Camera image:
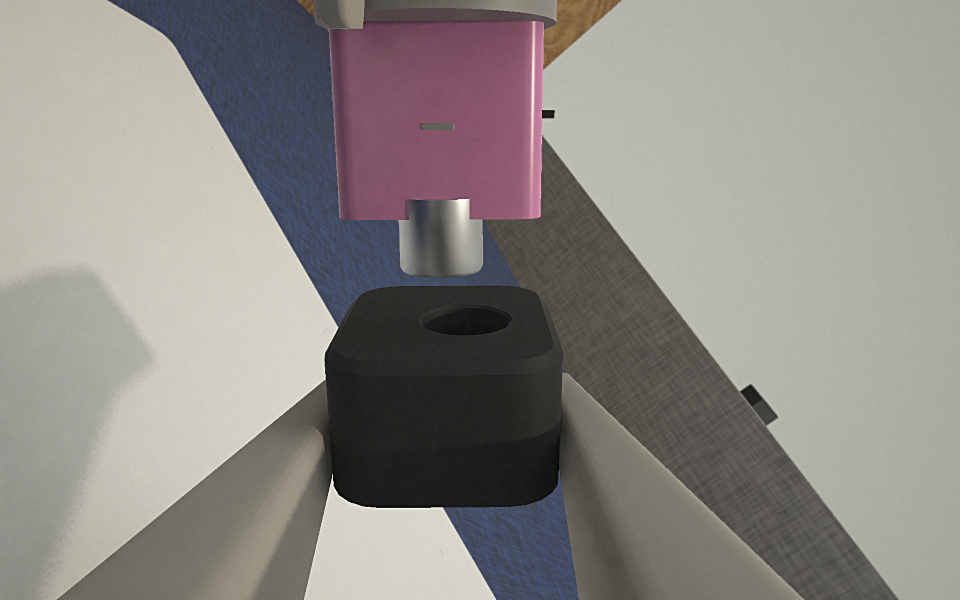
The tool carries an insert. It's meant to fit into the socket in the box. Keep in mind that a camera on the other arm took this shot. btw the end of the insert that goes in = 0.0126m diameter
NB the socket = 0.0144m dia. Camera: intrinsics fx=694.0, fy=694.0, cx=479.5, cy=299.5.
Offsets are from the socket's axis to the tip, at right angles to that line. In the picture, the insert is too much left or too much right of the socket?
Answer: Too much left
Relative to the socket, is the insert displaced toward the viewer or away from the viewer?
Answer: Toward the viewer
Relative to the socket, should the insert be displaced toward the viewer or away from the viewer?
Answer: Away from the viewer
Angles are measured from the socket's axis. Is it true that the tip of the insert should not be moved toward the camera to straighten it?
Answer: Yes
